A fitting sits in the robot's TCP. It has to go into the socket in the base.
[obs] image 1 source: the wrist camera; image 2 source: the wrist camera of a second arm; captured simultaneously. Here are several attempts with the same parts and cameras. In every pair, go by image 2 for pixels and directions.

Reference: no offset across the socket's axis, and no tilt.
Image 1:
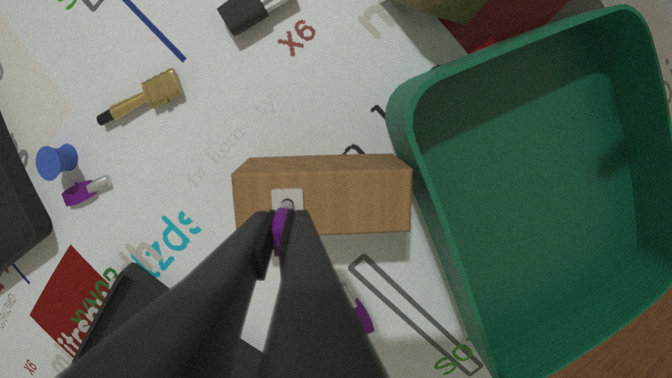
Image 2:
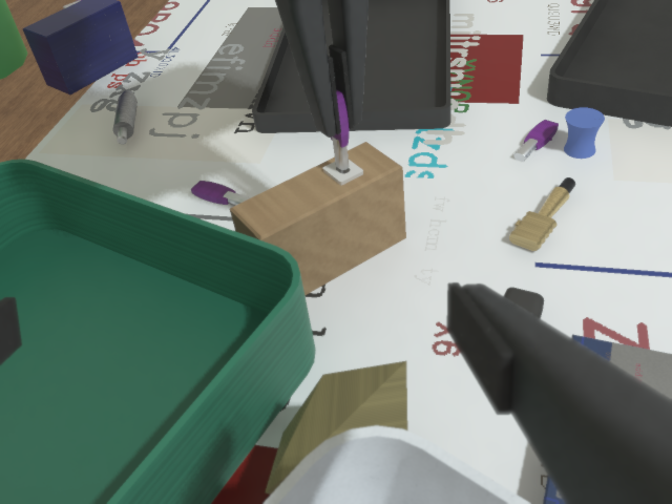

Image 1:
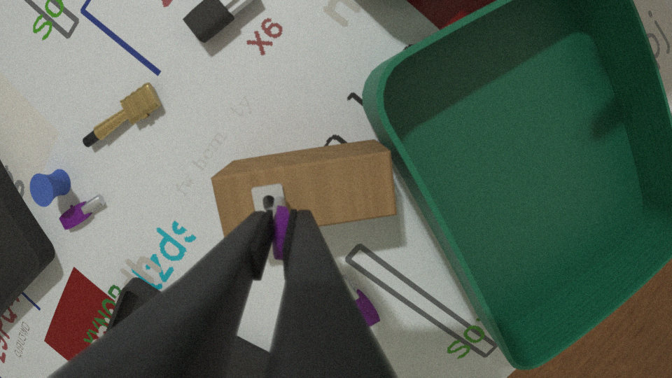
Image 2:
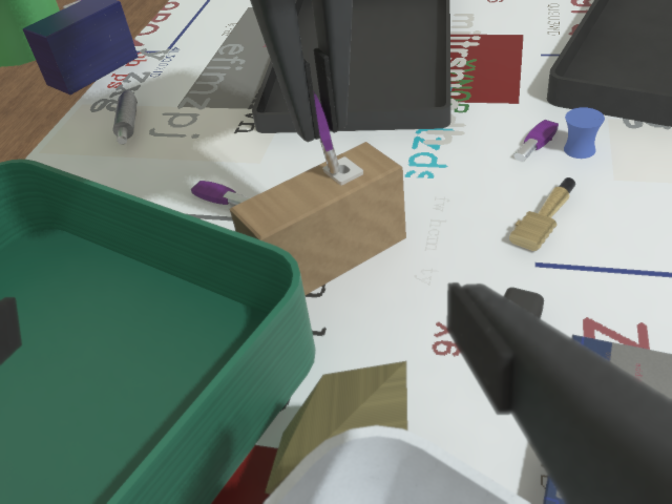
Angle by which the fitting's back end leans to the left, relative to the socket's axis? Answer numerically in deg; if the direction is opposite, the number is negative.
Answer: +8
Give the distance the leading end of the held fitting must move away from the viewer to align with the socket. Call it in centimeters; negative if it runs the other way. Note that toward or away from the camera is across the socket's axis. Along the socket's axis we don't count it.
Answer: +0.18
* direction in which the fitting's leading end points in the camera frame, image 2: [0.24, 0.73, 0.64]

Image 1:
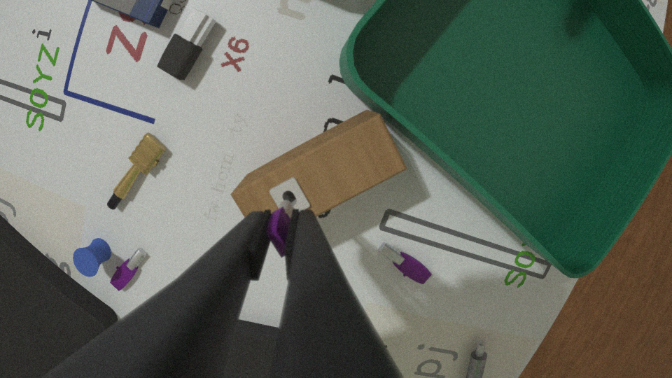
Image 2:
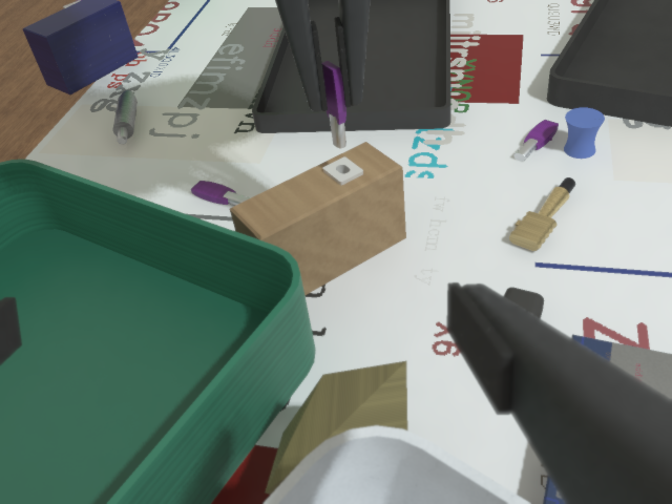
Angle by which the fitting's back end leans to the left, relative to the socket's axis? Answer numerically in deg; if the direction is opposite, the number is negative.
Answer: 0
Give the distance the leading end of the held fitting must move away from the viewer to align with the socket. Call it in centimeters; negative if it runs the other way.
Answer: -0.01
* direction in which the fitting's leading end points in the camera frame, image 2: [0.11, 0.73, 0.68]

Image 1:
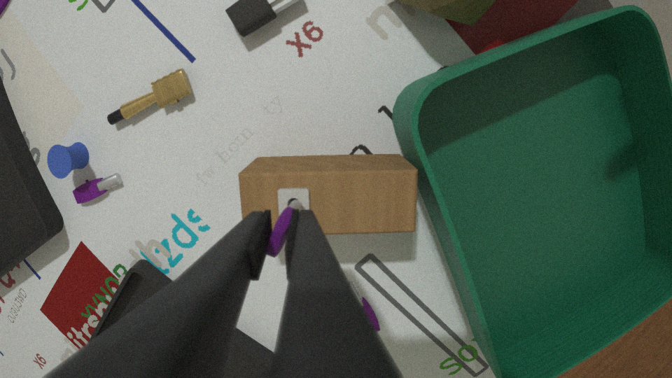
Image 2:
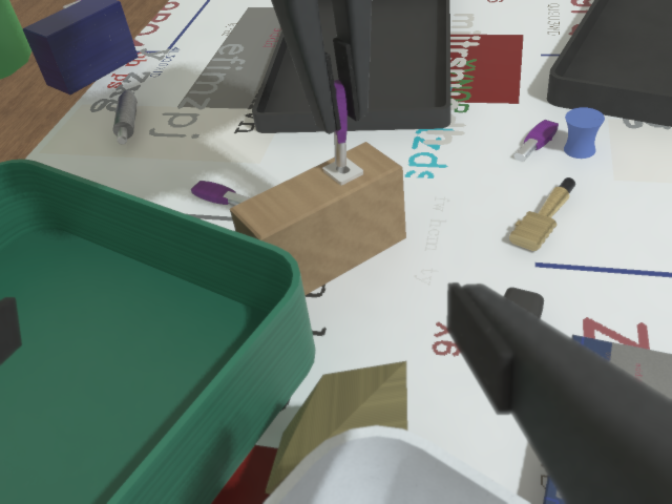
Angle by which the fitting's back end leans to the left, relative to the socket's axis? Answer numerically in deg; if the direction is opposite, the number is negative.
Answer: -4
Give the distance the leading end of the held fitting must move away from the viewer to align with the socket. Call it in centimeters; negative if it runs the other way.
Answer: +0.11
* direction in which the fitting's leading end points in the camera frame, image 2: [0.03, 0.77, 0.63]

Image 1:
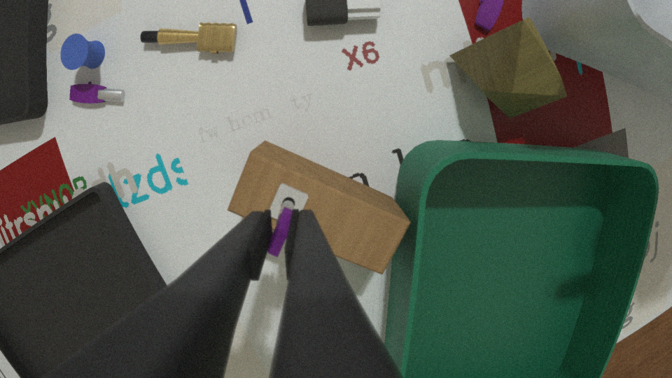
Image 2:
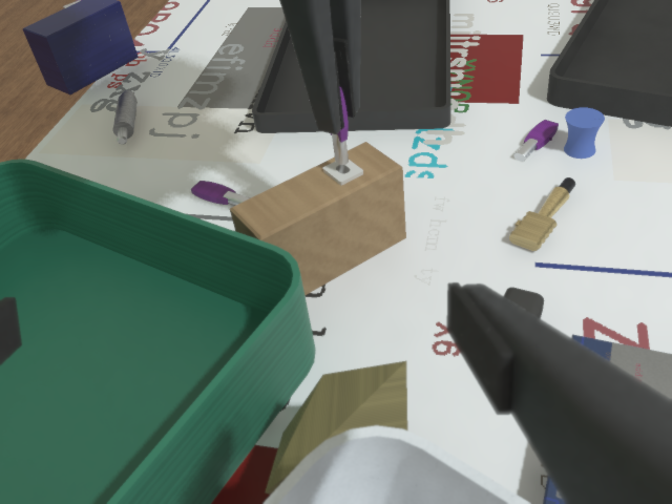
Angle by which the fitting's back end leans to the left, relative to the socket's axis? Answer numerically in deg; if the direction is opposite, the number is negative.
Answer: 0
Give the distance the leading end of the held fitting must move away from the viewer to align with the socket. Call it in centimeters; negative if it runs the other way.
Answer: +0.01
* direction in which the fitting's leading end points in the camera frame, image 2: [0.11, 0.73, 0.68]

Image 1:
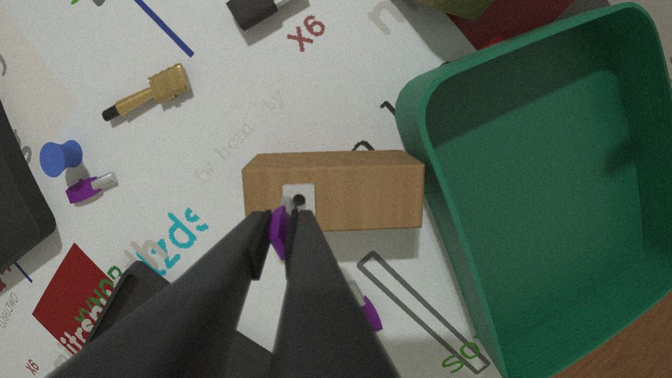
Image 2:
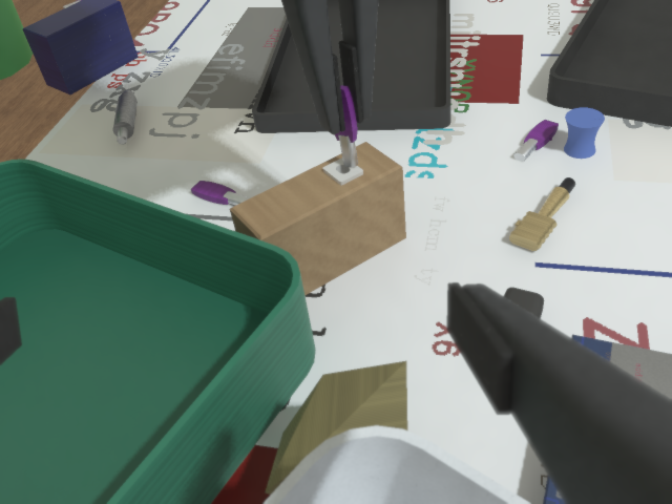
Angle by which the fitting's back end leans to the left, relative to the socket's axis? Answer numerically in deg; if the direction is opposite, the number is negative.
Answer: +3
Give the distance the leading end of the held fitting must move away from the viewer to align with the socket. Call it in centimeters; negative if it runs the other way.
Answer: -0.21
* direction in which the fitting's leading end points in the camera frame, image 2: [0.16, 0.78, 0.61]
